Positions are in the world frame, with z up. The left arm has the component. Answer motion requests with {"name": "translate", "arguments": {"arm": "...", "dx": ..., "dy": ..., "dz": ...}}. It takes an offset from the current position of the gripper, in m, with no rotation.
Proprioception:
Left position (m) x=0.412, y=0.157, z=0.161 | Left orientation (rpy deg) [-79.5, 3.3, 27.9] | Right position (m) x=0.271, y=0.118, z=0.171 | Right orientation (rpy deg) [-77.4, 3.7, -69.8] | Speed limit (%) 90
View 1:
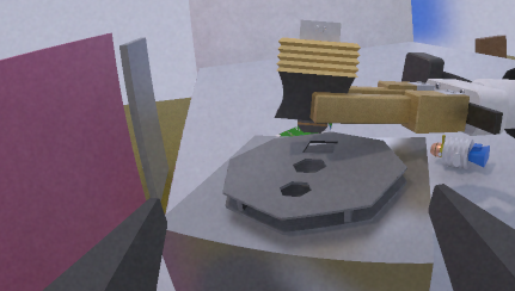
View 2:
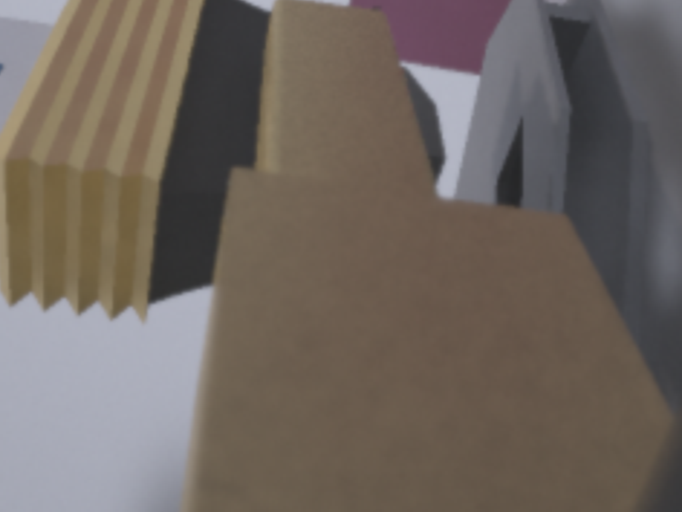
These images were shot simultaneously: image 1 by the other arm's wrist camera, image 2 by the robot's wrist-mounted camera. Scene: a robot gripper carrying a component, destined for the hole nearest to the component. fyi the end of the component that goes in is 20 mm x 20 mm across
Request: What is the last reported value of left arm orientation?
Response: [-79.5, 3.3, 27.9]
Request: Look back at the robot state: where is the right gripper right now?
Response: x=0.271, y=0.118, z=0.171
